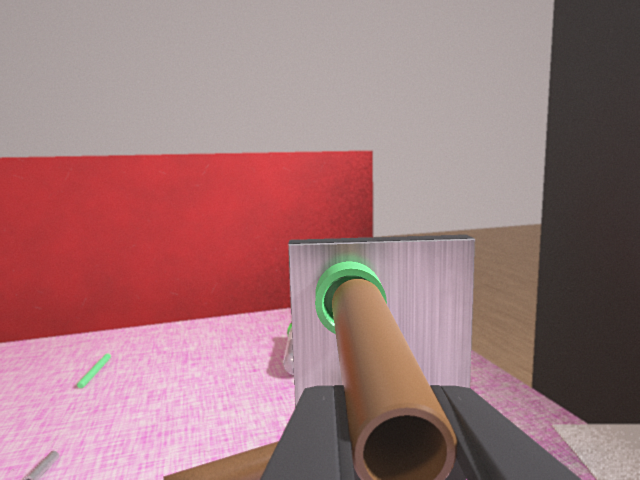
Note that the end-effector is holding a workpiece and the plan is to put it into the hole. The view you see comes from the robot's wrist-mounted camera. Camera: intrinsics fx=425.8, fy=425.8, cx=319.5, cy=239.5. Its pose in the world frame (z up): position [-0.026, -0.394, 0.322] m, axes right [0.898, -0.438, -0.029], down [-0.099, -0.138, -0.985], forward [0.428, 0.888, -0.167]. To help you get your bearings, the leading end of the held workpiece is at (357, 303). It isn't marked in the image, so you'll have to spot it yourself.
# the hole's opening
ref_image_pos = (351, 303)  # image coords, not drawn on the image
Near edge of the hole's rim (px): (344, 278)
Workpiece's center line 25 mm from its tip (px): (365, 328)
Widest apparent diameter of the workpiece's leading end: 51 px
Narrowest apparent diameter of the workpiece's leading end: 48 px
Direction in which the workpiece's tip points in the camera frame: [-0.01, -0.17, 0.99]
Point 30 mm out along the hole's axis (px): (358, 333)
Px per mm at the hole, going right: 2.6
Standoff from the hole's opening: 3.8 mm
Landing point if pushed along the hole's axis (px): (356, 300)

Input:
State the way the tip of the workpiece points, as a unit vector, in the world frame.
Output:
[0.43, 0.91, 0.00]

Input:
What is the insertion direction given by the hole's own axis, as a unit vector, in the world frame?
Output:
[0.43, 0.90, 0.00]
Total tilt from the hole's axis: 1°
